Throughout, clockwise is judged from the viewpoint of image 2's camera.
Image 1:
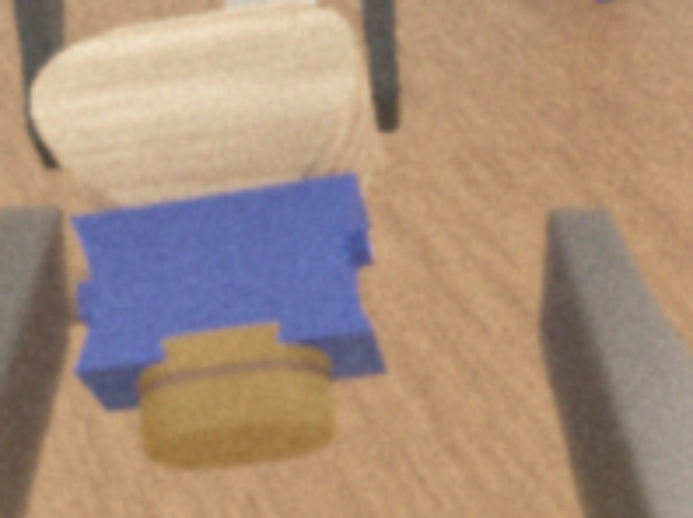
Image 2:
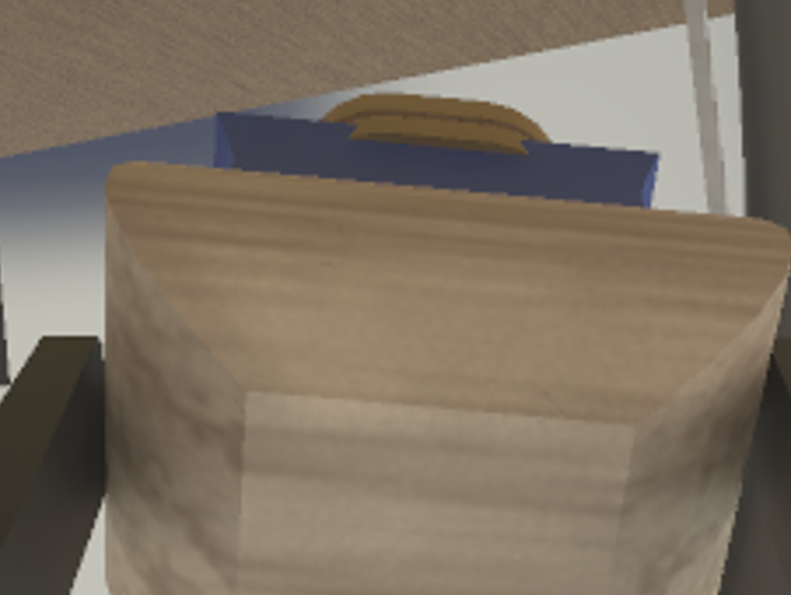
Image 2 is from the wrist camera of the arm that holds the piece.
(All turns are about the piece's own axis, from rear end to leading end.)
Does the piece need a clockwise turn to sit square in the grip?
no
